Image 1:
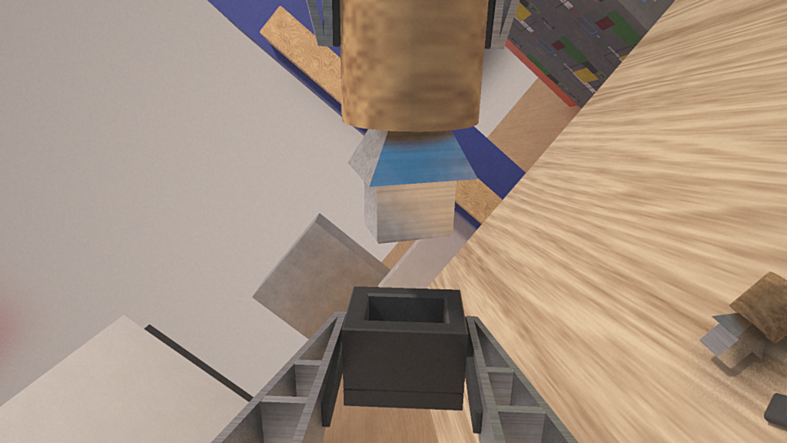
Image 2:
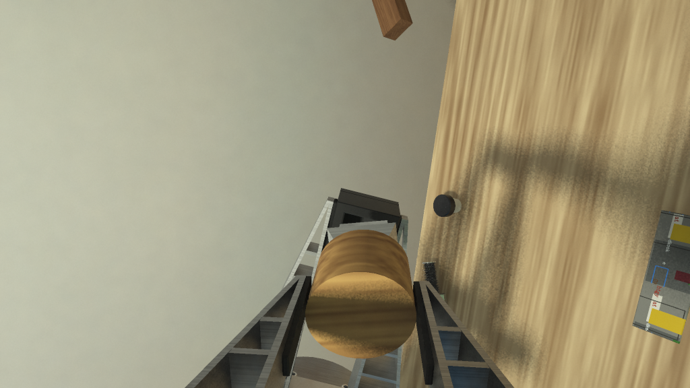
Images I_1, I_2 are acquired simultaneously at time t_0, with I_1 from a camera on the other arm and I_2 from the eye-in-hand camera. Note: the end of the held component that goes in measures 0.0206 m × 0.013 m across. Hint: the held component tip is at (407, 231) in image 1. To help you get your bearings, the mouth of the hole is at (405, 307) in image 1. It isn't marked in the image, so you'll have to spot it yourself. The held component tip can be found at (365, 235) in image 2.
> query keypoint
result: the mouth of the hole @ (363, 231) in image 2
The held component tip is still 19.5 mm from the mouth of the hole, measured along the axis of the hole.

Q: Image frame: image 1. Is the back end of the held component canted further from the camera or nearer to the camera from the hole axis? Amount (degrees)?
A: nearer, 2°

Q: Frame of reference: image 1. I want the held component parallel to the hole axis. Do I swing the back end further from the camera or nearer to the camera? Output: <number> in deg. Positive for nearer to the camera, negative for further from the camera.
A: -2

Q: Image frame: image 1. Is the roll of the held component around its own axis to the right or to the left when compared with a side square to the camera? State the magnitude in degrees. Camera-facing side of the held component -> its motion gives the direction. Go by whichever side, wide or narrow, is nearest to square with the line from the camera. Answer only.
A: right, 19°

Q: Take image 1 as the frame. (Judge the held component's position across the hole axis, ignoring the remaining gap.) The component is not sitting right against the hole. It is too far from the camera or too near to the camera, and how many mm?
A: Too far from the camera, by 6.3 mm.

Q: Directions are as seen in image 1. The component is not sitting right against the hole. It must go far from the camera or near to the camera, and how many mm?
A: Near to the camera, by 6.3 mm.

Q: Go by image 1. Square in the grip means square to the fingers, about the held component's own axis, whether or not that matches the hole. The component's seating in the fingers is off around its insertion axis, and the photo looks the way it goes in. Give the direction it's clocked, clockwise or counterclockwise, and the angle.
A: counterclockwise, 8°

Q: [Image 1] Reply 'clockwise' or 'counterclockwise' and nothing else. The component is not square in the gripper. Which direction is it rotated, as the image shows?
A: counterclockwise

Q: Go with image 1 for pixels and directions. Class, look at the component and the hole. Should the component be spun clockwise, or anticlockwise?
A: clockwise

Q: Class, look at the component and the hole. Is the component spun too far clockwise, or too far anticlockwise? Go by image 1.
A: anticlockwise
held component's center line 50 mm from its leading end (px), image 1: (413, 31)
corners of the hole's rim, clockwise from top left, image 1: (368, 294), (444, 296), (446, 321), (363, 319)
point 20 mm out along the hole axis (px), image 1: (407, 238)
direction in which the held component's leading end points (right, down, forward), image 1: [-0.02, 0.93, 0.36]
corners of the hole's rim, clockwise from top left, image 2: (344, 213), (388, 224), (380, 249), (338, 238)
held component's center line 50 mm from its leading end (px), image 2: (361, 297)
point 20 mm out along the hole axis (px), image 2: (361, 248)
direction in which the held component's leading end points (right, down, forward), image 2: [0.07, -0.32, 0.94]
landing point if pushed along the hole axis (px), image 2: (366, 219)
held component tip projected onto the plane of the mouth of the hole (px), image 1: (406, 296)

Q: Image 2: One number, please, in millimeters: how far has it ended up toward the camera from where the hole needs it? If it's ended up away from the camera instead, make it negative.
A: +6.2 mm

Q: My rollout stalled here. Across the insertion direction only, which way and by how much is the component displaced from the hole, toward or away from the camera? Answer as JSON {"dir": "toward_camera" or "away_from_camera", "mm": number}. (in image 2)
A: {"dir": "toward_camera", "mm": 6.2}

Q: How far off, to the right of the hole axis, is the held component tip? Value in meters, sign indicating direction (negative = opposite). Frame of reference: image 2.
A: 0.0011

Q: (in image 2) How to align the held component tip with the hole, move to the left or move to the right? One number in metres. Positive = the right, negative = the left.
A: -0.0011
